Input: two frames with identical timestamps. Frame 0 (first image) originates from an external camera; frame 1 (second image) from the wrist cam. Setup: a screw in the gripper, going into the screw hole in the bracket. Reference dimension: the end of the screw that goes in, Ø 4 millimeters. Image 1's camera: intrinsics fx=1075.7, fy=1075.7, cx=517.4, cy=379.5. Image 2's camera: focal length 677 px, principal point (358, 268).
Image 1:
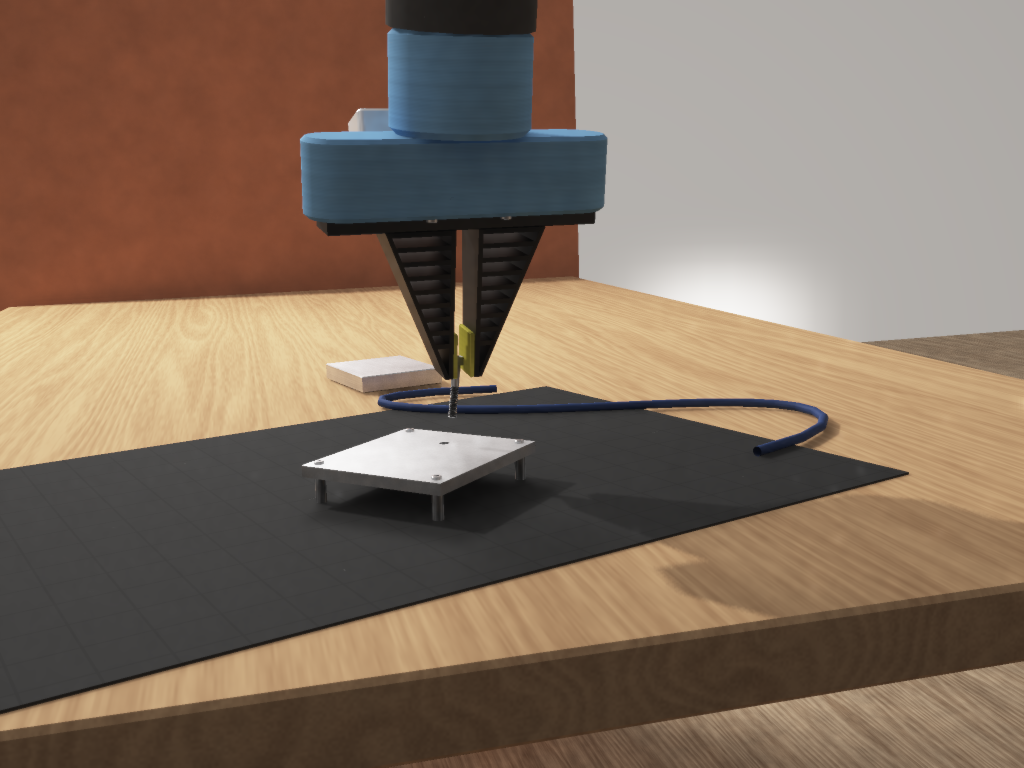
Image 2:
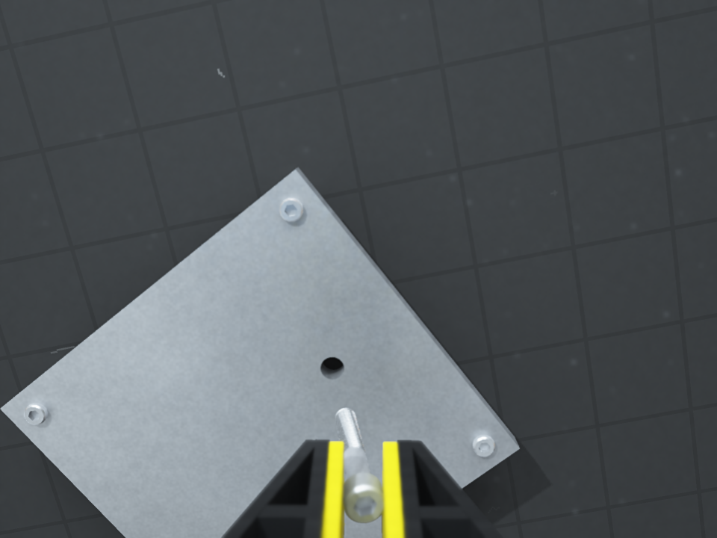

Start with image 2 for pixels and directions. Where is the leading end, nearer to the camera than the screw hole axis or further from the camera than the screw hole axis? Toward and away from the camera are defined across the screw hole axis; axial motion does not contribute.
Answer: Further
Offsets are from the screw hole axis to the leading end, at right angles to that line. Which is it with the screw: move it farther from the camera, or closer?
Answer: Move it closer to the camera, 4.3 mm.
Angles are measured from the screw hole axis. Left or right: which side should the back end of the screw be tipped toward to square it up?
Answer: Left
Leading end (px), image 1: (452, 417)
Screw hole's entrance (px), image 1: (444, 443)
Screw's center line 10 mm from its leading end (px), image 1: (454, 396)
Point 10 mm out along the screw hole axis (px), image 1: (443, 422)
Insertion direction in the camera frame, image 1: [0.03, 0.98, 0.18]
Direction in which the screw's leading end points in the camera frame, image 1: [-0.09, 0.99, 0.14]
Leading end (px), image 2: (345, 417)
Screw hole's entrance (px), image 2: (332, 368)
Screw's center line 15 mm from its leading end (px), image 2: (354, 457)
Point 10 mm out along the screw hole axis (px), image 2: (329, 387)
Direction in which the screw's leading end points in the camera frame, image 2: [-0.12, -0.23, 0.97]
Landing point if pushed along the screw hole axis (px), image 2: (347, 389)
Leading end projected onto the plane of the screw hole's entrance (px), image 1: (453, 444)
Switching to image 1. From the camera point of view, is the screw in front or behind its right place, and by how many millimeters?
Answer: In front, 3.5 mm
